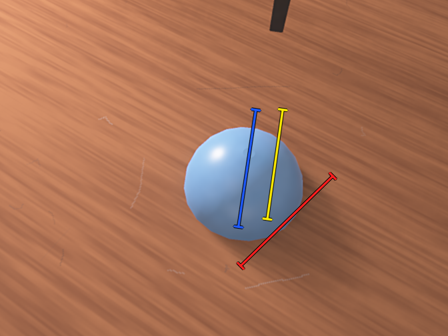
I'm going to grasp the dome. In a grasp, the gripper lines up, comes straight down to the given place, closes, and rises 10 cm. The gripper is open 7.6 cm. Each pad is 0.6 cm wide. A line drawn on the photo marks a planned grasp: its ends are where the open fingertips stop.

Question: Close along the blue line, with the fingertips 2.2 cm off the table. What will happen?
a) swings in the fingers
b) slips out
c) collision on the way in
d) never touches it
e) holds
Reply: b
